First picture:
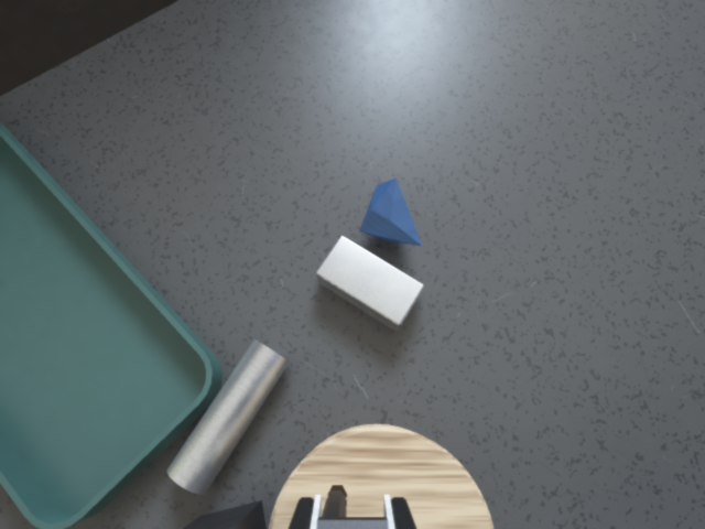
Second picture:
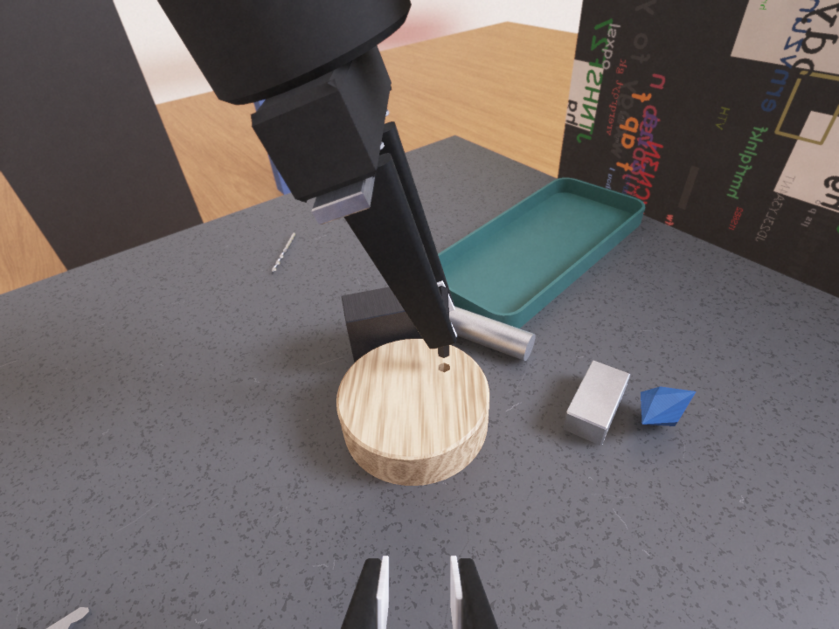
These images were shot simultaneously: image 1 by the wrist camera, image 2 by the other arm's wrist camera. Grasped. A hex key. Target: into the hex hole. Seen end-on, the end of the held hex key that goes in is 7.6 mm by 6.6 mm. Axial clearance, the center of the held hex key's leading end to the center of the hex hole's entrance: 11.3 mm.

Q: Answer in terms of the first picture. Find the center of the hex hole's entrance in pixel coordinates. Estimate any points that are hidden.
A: (337, 495)
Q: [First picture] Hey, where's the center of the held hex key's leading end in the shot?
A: (336, 500)
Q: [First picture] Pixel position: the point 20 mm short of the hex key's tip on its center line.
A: (334, 512)
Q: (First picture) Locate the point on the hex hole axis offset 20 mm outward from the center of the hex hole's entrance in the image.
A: (335, 505)
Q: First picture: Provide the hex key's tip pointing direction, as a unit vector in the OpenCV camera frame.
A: [0.00, 0.30, 0.95]
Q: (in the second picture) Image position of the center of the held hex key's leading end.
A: (443, 354)
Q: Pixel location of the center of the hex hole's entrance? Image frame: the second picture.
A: (444, 367)
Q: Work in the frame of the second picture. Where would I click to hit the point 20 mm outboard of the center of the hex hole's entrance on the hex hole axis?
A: (443, 343)
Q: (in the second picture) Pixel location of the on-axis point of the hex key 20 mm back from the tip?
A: (442, 328)
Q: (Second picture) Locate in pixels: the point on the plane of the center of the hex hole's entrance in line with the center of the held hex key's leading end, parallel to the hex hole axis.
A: (444, 367)
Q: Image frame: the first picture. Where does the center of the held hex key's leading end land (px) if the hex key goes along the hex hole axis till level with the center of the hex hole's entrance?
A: (337, 494)
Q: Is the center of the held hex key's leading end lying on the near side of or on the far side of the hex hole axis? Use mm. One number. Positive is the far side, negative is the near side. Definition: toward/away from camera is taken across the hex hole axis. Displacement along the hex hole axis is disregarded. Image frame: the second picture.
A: 0
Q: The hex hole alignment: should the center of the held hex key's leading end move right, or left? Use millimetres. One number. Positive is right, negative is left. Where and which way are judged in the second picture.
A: 0
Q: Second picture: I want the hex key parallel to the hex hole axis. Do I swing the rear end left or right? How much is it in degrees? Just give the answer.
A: 0°
